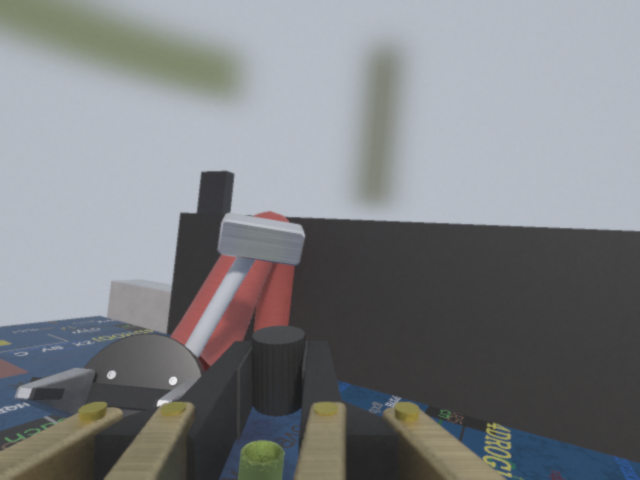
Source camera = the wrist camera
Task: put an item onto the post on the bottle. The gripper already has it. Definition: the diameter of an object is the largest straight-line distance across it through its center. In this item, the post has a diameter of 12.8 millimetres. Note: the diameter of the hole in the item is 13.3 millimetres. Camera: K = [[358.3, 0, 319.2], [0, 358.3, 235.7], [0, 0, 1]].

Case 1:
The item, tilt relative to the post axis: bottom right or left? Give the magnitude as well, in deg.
6 degrees right

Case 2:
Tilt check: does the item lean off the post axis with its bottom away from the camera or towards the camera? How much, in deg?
7 degrees away

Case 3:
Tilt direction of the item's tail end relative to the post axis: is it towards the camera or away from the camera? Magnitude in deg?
7 degrees towards

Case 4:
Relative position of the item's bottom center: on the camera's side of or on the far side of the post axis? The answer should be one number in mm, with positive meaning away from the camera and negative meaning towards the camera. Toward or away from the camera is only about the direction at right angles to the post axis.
9.2
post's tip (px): [262, 451]
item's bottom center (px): [279, 401]
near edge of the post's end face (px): [261, 464]
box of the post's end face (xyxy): [240, 440, 284, 464]
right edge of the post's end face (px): [284, 452]
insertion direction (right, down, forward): [-0.09, 0.99, -0.05]
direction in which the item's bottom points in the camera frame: [0.00, 1.00, 0.08]
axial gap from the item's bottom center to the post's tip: 10.9 mm
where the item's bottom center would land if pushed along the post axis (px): [275, 435]
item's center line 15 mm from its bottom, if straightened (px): [283, 354]
